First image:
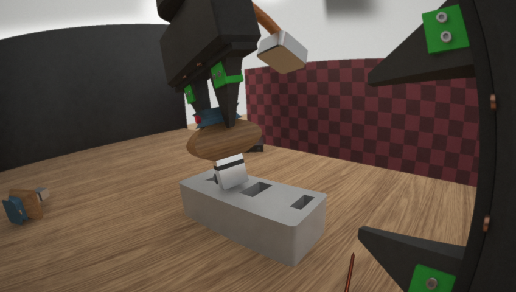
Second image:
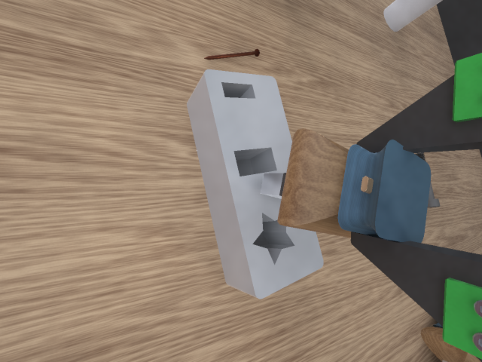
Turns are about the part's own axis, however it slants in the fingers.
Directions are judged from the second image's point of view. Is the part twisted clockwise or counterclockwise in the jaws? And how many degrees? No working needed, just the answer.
clockwise, 10°
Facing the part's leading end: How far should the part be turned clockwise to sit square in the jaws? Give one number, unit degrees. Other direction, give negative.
10
